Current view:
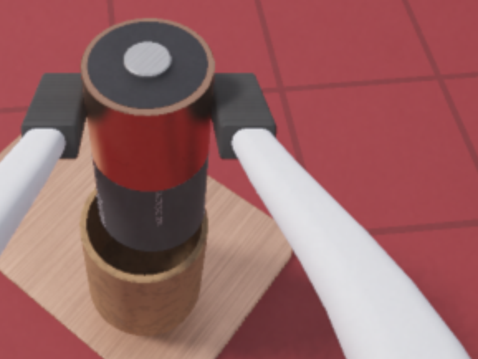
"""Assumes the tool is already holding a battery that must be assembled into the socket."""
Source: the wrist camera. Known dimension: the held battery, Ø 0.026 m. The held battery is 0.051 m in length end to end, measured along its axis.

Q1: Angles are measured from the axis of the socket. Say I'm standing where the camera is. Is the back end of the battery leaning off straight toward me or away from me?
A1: Away

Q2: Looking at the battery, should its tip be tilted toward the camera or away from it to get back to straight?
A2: away

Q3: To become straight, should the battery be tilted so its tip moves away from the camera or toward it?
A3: It should be tilted so its tip moves away from the camera.

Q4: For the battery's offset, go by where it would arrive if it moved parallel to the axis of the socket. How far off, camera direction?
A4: 3 mm too far from the camera.

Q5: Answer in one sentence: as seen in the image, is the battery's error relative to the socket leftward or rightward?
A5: Its error is rightward.
